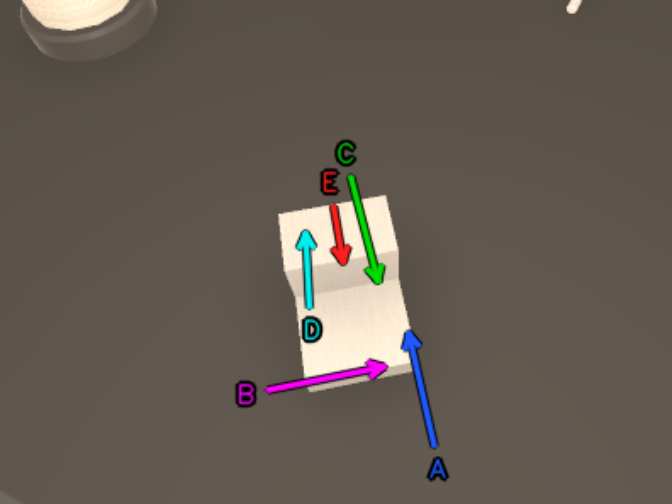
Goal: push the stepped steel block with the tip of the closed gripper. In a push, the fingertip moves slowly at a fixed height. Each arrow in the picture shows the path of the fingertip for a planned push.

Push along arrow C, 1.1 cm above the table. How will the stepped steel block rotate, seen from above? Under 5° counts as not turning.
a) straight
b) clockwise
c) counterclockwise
b
